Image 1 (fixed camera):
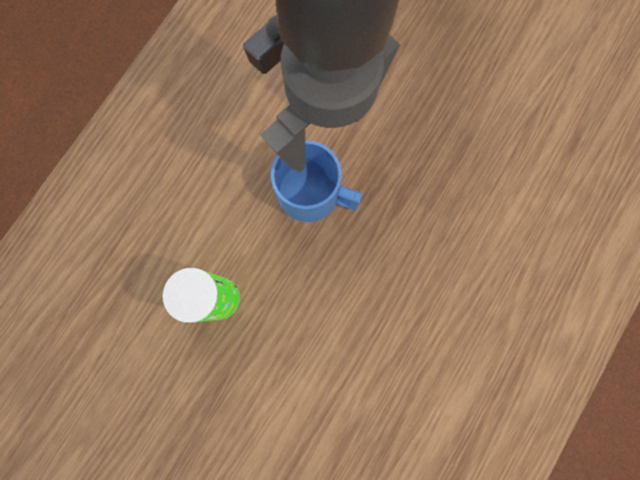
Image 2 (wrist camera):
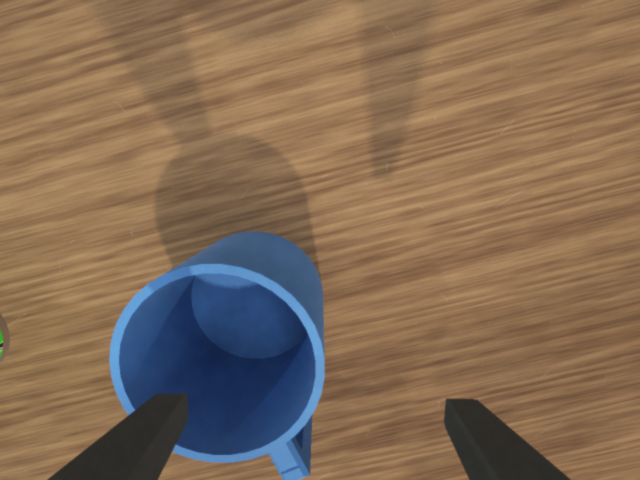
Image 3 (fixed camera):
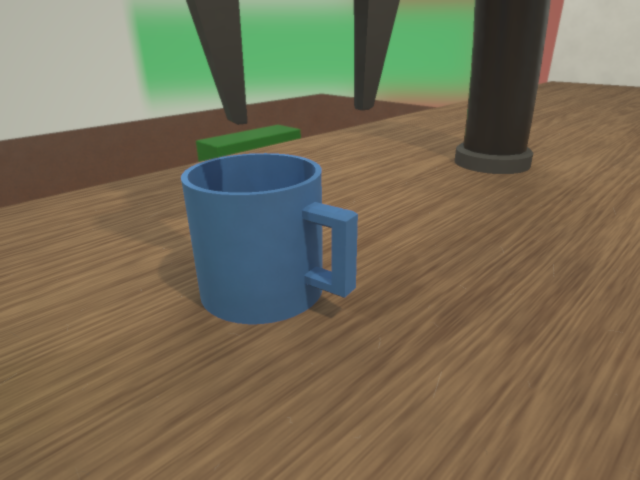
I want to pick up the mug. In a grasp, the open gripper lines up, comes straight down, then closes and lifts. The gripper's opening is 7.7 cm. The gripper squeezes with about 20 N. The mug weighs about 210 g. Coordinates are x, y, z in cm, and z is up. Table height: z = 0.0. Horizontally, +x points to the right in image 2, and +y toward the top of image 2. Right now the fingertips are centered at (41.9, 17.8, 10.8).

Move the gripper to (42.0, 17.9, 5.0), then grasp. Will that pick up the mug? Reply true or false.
true
